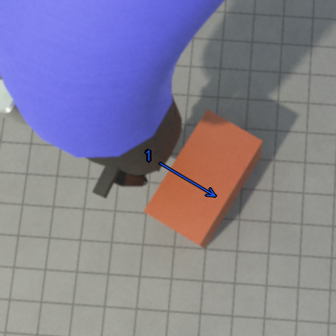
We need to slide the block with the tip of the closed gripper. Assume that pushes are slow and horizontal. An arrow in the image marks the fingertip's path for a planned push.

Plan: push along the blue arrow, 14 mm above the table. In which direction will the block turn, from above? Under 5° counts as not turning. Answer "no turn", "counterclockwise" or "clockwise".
counterclockwise
